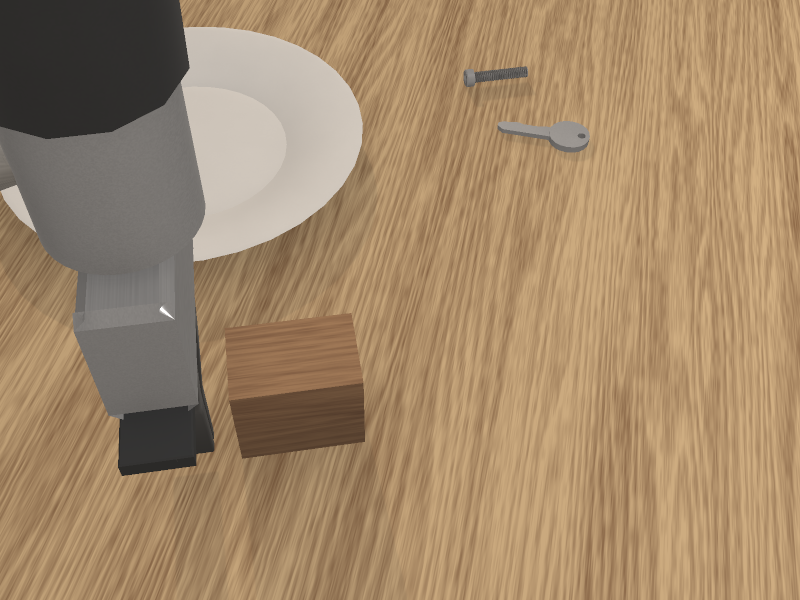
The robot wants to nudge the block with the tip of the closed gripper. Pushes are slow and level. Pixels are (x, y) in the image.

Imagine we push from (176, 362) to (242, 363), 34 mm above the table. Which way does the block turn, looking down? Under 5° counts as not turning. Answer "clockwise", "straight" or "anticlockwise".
straight
